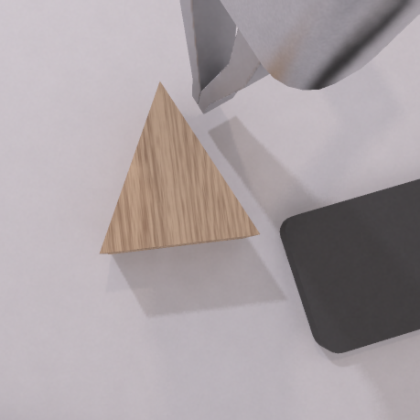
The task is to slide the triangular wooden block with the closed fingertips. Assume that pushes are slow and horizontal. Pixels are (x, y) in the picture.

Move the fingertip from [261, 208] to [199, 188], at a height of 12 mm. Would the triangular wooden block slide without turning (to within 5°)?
Yes.
